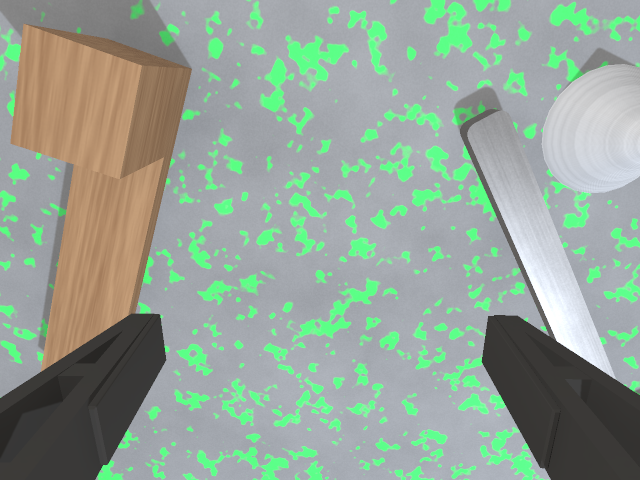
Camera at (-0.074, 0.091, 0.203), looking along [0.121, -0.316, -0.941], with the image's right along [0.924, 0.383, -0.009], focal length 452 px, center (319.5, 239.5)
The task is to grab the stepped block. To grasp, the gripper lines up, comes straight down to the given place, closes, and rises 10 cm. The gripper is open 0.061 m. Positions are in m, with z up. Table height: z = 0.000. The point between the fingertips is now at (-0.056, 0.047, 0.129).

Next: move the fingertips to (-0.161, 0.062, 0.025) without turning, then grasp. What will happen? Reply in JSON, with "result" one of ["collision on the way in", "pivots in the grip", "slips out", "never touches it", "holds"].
{"result": "collision on the way in"}

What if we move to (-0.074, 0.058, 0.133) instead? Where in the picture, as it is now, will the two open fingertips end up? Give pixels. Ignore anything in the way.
(72, 264) and (432, 265)

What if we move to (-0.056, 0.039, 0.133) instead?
(143, 384) and (470, 386)

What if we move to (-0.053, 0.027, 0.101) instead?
(190, 346) and (420, 347)

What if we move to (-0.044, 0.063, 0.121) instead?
(254, 275) and (561, 276)
